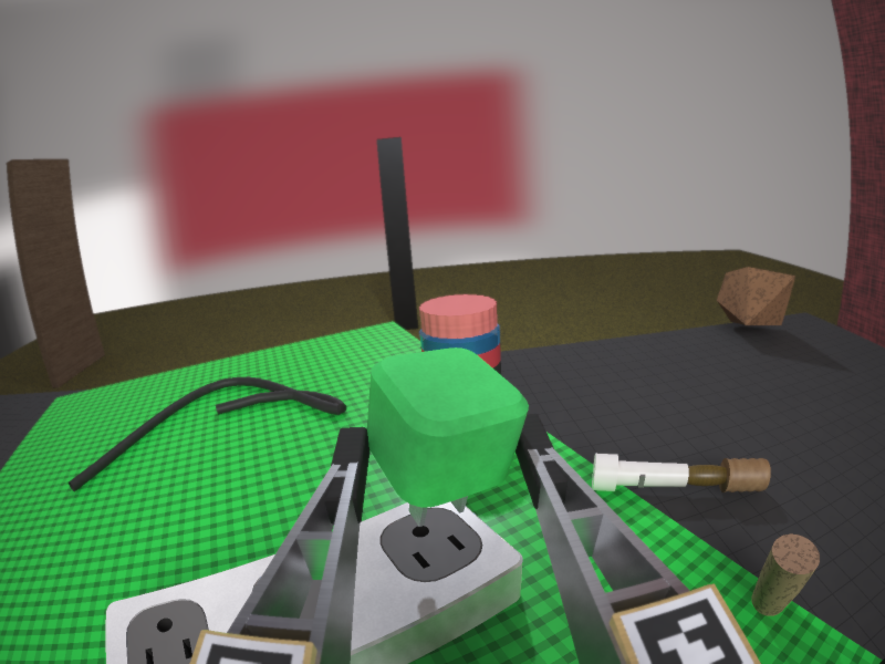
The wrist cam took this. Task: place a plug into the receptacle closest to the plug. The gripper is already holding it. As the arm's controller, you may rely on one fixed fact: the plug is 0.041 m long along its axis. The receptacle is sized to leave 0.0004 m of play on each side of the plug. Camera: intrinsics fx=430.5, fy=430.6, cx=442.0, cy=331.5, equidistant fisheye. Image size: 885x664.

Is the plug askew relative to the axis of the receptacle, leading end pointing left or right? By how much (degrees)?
Left, 12°
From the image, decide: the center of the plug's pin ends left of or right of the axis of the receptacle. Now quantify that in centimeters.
Right, 0.09 cm
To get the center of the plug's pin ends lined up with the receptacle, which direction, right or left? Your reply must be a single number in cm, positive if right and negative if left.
-0.09
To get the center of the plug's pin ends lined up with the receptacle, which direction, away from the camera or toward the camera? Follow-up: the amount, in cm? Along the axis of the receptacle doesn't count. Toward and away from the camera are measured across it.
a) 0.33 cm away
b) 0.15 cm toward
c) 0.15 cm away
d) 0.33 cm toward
c
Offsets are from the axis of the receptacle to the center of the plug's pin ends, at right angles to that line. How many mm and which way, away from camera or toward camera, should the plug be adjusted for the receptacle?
1.5 mm away from the camera.
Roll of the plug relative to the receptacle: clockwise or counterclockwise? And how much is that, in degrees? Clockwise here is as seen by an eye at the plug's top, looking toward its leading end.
Clockwise, 2°
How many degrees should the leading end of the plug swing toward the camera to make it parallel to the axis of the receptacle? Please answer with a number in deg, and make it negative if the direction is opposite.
8
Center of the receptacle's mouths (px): [430, 541]
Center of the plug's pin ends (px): [427, 500]
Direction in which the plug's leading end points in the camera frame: [-0.15, 0.90, 0.42]
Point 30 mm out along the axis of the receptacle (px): [420, 468]
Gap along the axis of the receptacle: 1.94 cm
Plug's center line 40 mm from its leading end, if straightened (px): [412, 374]
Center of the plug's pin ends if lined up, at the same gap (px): [423, 496]
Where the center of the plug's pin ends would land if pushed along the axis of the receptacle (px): [433, 544]
